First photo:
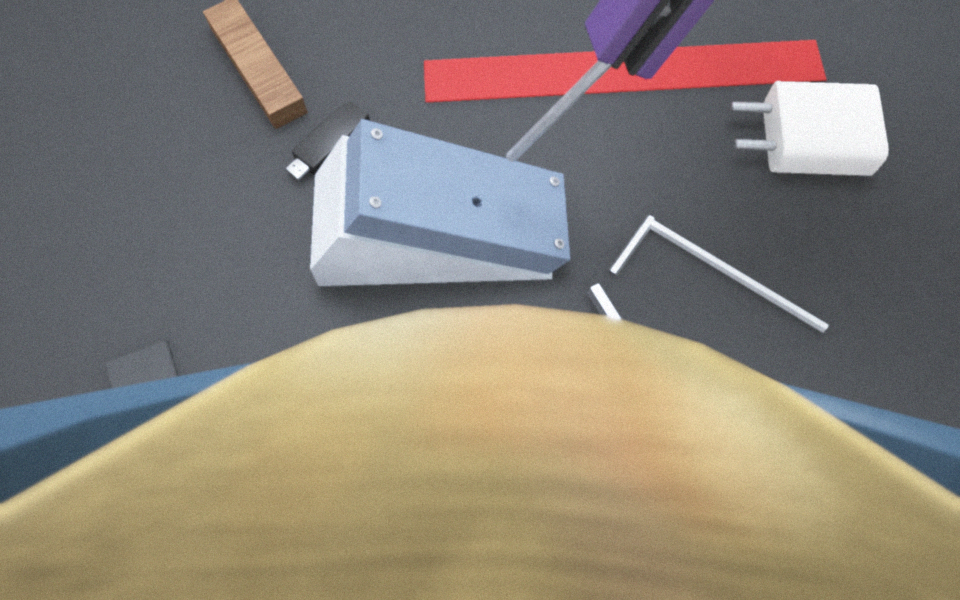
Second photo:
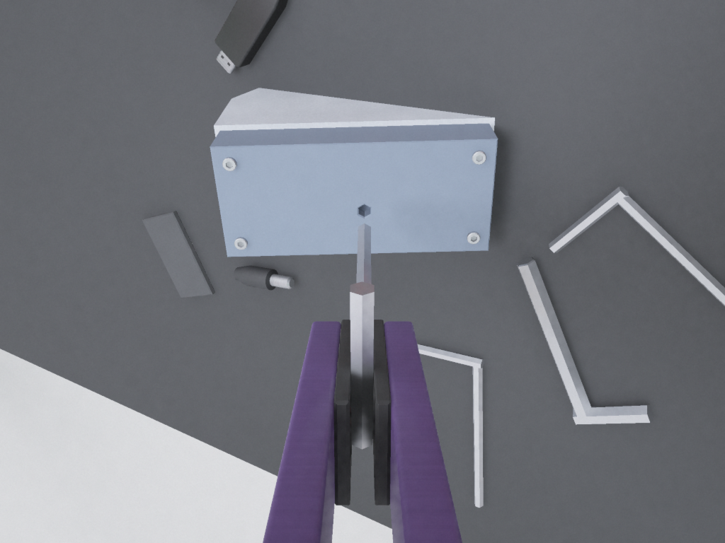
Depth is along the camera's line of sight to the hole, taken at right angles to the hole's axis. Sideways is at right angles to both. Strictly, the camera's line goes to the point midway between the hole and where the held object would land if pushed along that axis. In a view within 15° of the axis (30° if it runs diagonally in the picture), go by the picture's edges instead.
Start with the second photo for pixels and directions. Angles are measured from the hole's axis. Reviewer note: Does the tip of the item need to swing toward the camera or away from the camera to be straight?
The tip needs to swing 2° toward the camera.

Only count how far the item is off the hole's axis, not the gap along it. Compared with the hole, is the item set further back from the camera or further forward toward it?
Further forward

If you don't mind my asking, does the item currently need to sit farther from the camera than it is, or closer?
farther

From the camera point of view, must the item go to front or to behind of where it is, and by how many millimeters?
To behind, 5.7 mm
